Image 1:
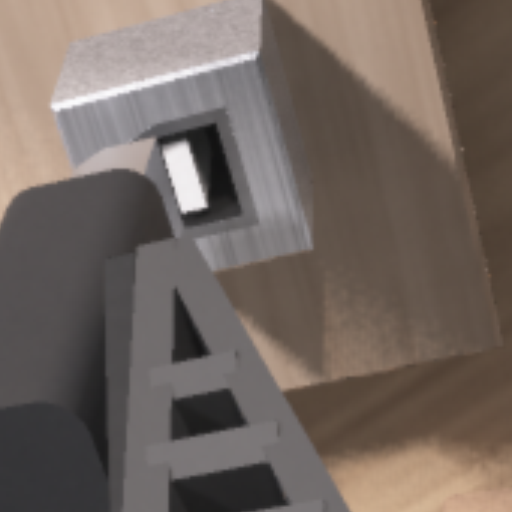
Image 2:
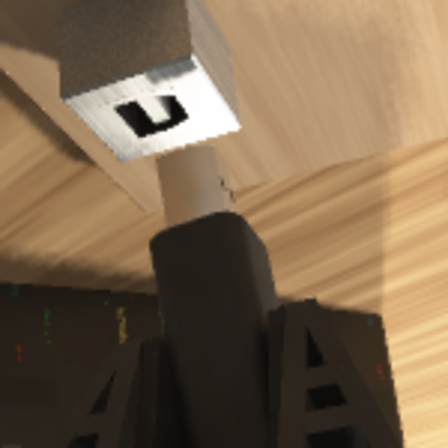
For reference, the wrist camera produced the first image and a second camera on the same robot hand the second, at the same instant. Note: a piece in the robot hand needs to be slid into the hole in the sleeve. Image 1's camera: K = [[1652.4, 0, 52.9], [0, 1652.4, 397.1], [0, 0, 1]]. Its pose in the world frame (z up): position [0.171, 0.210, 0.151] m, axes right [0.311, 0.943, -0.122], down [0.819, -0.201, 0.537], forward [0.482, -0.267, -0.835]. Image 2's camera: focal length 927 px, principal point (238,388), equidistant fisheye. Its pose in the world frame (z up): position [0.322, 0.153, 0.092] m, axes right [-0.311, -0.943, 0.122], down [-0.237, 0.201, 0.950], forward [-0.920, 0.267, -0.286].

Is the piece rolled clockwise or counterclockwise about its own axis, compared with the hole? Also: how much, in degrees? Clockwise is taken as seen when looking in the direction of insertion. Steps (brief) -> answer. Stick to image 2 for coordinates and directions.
Across its leading end, its midline runs from (166,170) to (219,152)
Matched to the hole, that would run from (166,170) to (219,152)
So it's rolled about 0°
Answer: 0°
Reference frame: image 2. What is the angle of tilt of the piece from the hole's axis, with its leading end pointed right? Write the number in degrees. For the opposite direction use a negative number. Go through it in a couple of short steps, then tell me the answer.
Leading end at (193,161)
30 mm back along its center line: (235,380)
If it were straight, that would be at (219,383)
The difference has a component of 16.1 px right
At about 8.62 px/mm, that's 16.1 / 8.62 = 1.9 mm
Its rear end leans asin(1.9 / 30) = 4° that way, so its leading end points left
Answer: -4
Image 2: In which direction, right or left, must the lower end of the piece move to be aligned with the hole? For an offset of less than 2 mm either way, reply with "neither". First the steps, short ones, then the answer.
Leading end at (193,161), hole at (154,114)
Gap along the axis ≈ 6.6 mm
Pushed straight in, it lands at (187,119)
Its miss has a component of 32.9 px right
Scale that way ≈ 7.67 px/mm
Offset = 32.9 / 7.67 = 4.3 mm
Answer: Left
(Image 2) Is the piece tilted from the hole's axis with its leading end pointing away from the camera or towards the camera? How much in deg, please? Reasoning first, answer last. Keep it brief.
Leading end at (193,161)
30 mm back along its center line: (235,380)
If it were straight, that would be at (219,383)
The difference has a component of 1.6 px towards the camera
At about 2.55 px/mm, that's 1.6 / 2.55 = 0.6 mm
Its rear end leans asin(0.6 / 30) = 1° that way, so its leading end points away from the camera
Answer: 1° away
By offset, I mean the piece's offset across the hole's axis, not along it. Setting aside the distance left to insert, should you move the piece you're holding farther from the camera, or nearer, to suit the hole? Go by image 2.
Nearer
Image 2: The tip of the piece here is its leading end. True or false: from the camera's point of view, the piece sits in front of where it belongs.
False
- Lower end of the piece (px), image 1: (126,190)
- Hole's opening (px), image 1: (183,180)
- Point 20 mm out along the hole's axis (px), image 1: (168,296)
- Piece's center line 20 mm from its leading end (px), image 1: (84,317)
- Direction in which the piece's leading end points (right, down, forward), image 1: [0.18, -0.55, 0.82]
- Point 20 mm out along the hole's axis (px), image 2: (168,251)
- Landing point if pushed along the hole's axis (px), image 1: (133,155)
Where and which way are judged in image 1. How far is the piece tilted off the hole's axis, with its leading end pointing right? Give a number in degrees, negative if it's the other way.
+3
